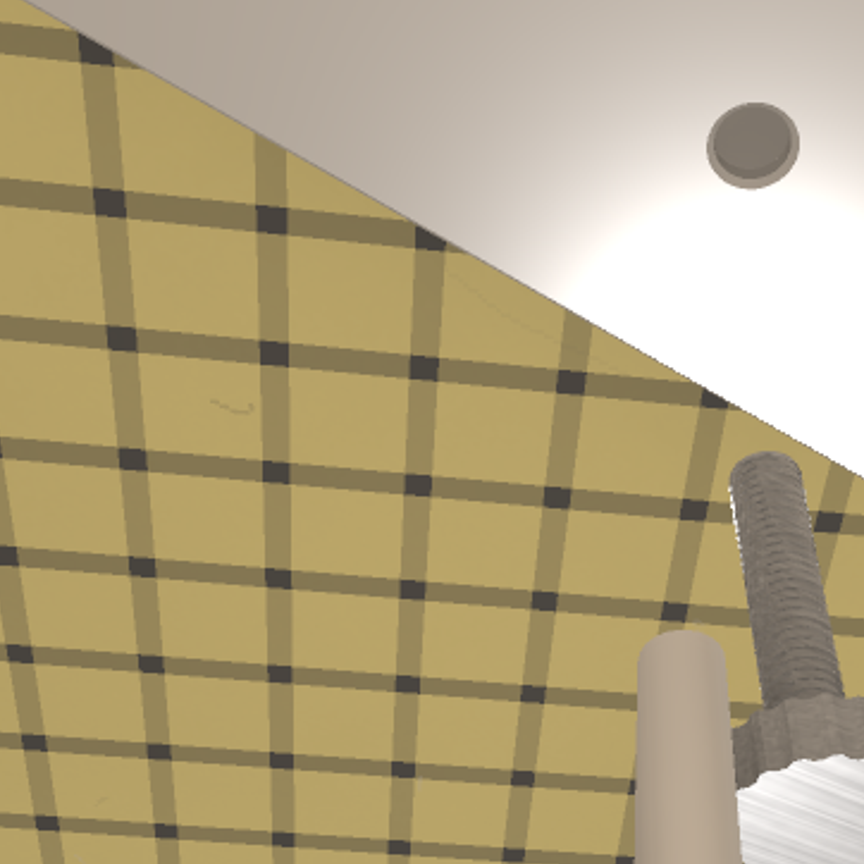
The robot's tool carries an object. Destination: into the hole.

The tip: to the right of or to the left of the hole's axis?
Left
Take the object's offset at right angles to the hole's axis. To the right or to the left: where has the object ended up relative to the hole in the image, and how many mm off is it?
To the left, 2.0 mm
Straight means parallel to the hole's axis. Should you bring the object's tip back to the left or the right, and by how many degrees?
The right, 2°
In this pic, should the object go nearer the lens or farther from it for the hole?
Nearer
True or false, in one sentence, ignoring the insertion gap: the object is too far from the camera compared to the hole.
True, it is too far from the camera.
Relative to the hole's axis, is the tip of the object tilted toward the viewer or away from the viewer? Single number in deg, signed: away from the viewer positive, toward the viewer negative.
-6
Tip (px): [764, 476]
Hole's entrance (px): [753, 146]
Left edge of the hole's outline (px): [714, 153]
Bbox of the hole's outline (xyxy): [714, 109, 792, 182]
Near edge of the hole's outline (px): [748, 110]
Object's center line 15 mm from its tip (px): [801, 688]
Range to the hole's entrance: 12.1 cm
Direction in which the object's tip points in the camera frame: [-0.07, -0.73, 0.68]
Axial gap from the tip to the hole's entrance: 36.5 mm
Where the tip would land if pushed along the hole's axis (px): [725, 161]
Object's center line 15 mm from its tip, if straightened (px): [788, 669]
